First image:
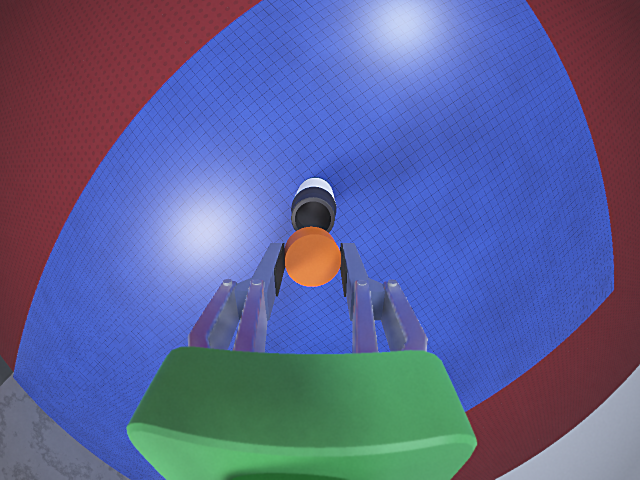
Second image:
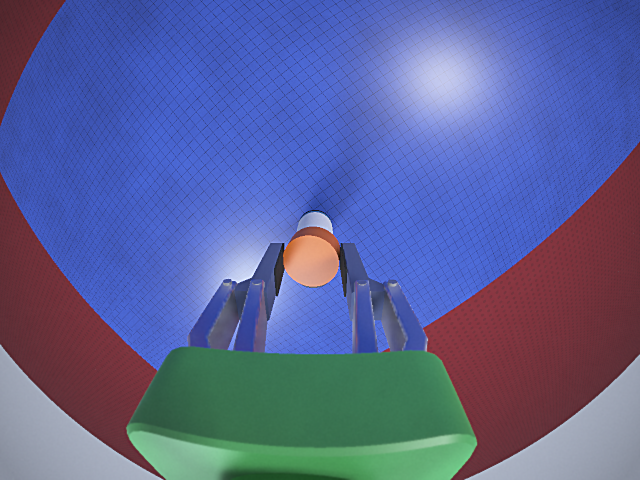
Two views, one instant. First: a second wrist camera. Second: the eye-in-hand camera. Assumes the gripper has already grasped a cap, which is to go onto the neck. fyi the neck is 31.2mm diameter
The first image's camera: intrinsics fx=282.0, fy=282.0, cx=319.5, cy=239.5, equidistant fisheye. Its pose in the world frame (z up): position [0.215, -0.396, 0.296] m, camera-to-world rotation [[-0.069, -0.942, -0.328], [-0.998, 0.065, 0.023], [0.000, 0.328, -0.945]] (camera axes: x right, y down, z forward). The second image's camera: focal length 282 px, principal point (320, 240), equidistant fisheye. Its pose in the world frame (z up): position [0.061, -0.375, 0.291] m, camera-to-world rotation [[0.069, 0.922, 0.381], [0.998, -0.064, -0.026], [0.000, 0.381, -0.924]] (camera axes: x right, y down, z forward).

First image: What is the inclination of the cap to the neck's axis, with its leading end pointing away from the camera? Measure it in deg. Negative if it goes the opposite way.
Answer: 1
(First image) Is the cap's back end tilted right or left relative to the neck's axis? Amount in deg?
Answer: 8° right
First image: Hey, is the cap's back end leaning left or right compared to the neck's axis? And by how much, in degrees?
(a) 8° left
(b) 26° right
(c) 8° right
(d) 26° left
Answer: c
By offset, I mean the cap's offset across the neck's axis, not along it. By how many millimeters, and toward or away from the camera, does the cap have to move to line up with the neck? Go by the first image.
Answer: 21.3 mm toward the camera.
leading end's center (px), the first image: (310, 251)
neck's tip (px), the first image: (312, 219)
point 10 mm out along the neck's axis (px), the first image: (312, 222)
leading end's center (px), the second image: (314, 251)
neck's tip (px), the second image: (312, 271)
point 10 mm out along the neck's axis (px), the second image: (312, 277)
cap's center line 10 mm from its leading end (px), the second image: (312, 257)
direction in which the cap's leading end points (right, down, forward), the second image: [0.14, -0.38, 0.92]
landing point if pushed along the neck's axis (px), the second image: (314, 245)
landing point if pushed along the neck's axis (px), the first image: (310, 247)
